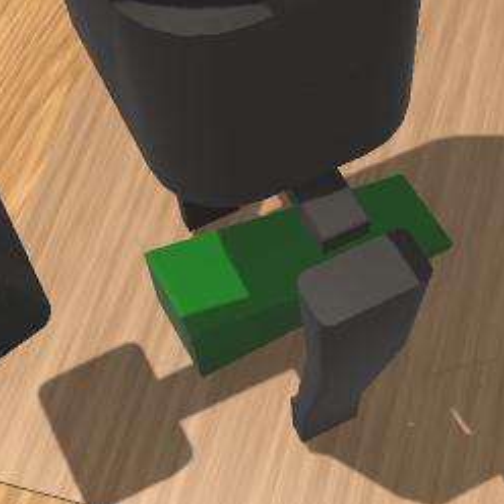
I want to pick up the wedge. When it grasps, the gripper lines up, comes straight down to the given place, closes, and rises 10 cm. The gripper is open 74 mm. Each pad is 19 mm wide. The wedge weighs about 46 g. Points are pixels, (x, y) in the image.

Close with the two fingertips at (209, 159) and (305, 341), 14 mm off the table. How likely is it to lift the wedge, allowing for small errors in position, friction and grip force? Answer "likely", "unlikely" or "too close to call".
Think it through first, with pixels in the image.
Way in: clear.
The fingers overlap it by 11 mm from their tips.
Width at the pads: 31 mm
Once gripped, the pads press on it head-on.
Weight: about 46 g
Center of mass: (270, 275), 1 mm horizontally from the middle of where it's gripped
The pads can hold that.
Answer: likely
